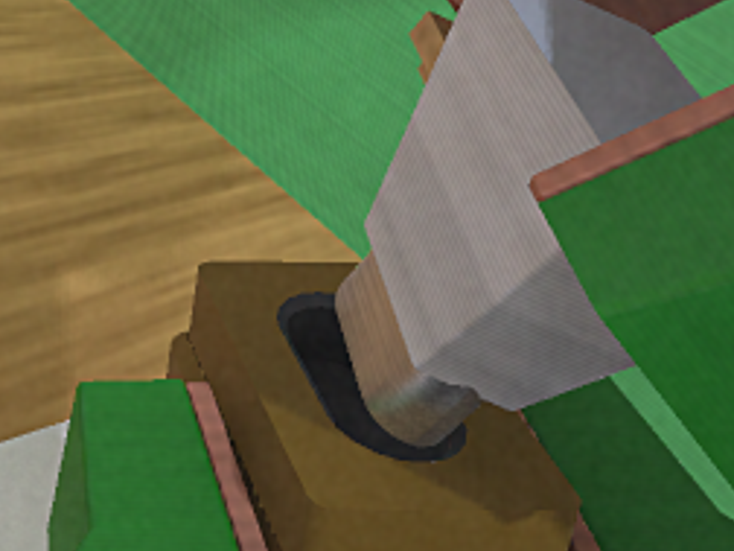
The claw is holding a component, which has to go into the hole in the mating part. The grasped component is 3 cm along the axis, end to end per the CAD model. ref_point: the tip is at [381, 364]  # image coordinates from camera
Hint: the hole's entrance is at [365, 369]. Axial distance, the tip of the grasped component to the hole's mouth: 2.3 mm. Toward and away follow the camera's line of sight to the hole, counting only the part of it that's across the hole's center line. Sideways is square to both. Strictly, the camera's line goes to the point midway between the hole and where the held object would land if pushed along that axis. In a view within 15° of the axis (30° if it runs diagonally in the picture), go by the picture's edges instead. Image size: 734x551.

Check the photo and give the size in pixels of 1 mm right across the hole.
13.5

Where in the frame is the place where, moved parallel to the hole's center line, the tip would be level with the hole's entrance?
[376, 387]

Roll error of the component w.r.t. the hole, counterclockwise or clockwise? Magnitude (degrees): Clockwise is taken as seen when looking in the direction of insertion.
7° clockwise

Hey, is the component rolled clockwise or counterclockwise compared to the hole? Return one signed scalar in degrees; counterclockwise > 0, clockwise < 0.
-7

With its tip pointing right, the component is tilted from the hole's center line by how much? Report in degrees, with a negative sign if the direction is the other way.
-24

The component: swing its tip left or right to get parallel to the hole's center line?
Right
